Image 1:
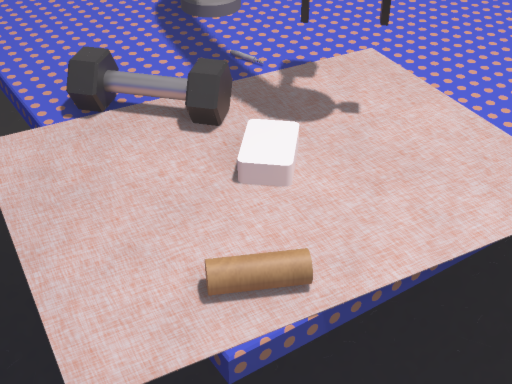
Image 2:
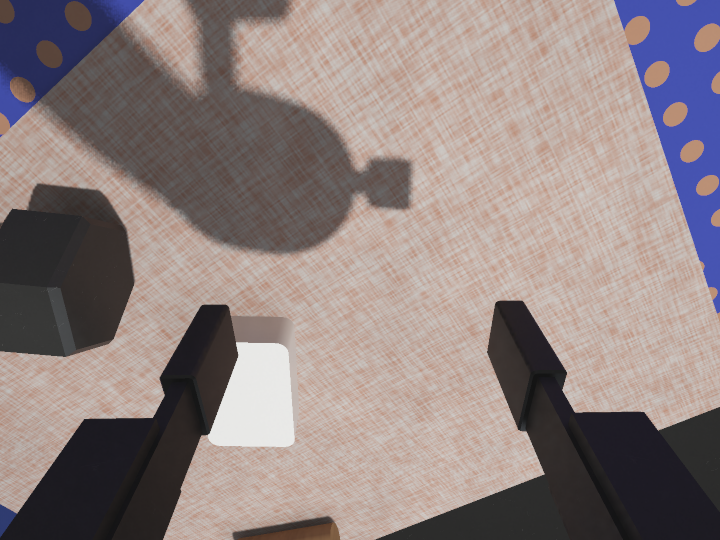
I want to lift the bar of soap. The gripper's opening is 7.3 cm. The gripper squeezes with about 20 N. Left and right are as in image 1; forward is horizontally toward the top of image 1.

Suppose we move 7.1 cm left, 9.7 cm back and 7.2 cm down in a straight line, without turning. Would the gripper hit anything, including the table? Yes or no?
No
